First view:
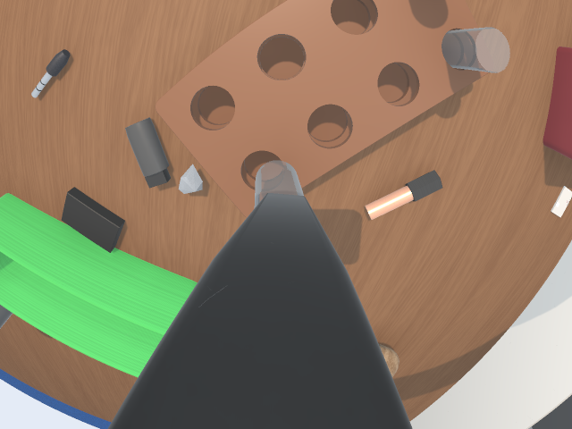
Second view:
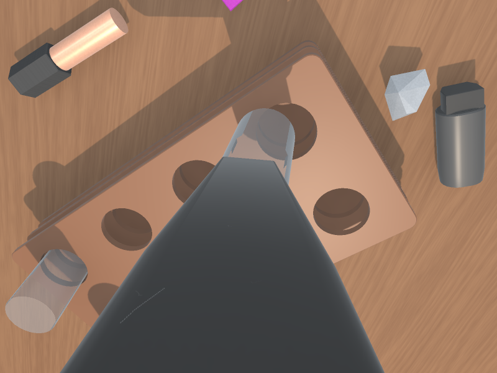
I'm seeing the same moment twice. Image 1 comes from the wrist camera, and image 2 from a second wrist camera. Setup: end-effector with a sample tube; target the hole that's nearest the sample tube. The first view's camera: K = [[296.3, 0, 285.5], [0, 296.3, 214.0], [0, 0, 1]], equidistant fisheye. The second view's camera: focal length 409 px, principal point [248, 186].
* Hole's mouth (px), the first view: [262, 171]
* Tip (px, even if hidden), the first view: [276, 179]
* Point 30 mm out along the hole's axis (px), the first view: [258, 192]
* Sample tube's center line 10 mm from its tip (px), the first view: [277, 186]
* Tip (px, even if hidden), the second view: [265, 135]
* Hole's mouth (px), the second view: [286, 132]
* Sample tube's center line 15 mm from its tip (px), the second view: [261, 150]
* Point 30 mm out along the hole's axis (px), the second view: [286, 162]
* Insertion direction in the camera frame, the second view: [0.08, -0.49, 0.87]
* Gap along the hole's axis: 8.8 mm
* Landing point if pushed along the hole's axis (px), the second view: [266, 128]
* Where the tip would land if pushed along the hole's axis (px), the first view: [276, 174]
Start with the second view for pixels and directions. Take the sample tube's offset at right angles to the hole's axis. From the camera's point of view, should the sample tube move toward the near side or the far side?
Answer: Toward the far side.
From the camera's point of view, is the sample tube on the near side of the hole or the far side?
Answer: The near side.
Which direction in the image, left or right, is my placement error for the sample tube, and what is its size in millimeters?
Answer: Left, 8.7 mm
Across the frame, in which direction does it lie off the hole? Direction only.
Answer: left
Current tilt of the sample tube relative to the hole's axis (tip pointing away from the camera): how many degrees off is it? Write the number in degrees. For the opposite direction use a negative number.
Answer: 0
